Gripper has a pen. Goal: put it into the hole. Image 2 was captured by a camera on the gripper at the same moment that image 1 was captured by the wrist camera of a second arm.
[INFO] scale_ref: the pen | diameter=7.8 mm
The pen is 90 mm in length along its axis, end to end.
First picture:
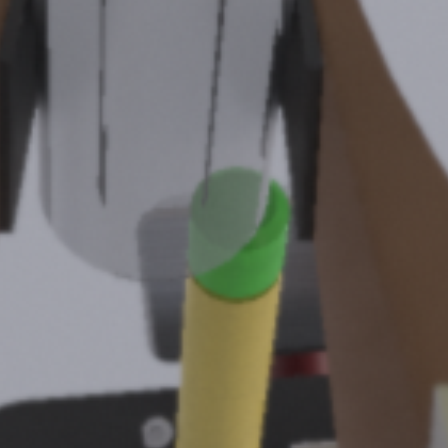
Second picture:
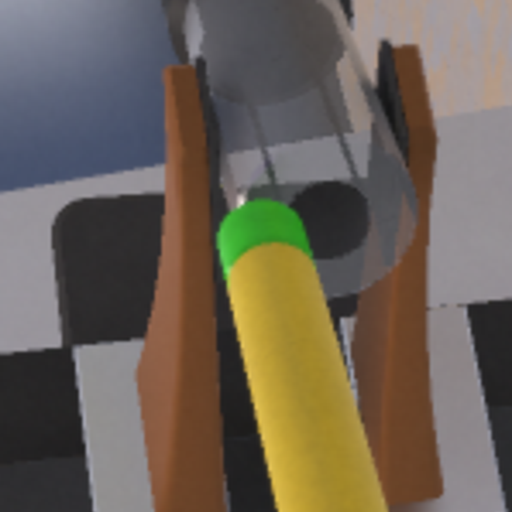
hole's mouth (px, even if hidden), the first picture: (153, 185)
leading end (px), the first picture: (240, 201)
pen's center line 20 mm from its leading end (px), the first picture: (228, 328)
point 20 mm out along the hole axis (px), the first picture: (146, 324)
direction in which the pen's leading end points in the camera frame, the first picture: [0.03, -0.65, -0.76]
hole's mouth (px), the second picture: (328, 220)
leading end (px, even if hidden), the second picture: (260, 233)
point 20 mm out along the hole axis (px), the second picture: (366, 336)
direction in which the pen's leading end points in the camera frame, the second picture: [-0.20, -0.62, 0.76]
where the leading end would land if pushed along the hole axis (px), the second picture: (252, 204)
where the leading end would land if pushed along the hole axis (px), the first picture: (245, 161)
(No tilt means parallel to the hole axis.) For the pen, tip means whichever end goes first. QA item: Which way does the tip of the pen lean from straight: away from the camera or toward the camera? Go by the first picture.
The tip leans 2° toward the camera.
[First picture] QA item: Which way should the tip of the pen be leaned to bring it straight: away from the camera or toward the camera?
The tip should be leaned 2° away from the camera.
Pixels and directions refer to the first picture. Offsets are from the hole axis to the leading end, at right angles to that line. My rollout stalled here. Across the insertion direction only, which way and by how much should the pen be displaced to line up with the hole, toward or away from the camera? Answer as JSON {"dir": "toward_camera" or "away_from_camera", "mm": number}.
{"dir": "toward_camera", "mm": 2.9}
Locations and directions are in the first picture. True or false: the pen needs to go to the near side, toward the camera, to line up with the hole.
True
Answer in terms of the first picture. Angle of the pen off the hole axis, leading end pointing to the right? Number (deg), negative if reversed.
-1
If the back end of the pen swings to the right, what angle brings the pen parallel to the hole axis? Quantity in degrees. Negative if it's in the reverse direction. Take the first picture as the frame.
-1
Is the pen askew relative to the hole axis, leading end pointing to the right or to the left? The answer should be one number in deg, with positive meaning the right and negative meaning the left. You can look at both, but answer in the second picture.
0
